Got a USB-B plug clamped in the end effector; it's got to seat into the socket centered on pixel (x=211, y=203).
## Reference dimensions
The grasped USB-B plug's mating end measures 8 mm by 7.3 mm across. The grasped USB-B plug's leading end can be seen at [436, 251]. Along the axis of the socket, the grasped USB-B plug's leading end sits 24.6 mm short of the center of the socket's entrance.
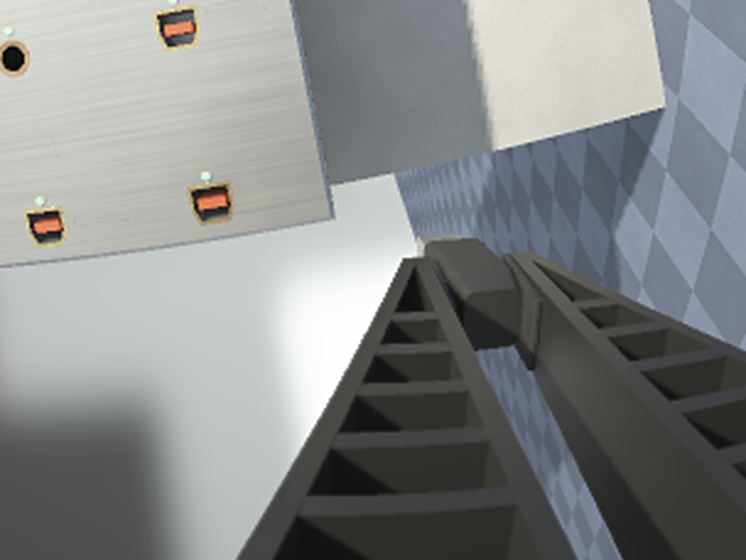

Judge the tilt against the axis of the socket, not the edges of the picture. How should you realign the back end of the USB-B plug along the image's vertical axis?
Tilt it up
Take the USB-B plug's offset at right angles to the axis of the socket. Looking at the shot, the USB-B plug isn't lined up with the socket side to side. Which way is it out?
Right
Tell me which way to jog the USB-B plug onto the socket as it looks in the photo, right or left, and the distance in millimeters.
Left, 46.8 millimeters
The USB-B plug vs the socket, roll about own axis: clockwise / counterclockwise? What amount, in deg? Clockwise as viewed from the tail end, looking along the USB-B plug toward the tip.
clockwise, 10.4°
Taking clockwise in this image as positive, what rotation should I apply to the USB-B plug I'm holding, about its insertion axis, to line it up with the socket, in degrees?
-10.4°
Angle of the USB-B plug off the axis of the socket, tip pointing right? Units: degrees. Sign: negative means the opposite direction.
-2.7
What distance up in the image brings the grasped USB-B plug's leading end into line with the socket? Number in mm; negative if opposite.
4.9
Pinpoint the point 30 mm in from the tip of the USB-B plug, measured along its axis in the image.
[480, 306]
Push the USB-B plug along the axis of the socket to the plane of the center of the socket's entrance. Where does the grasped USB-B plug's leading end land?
[415, 222]
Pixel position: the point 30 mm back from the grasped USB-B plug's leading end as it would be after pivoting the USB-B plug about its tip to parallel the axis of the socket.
[472, 300]
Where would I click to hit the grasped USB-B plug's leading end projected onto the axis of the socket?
[198, 229]
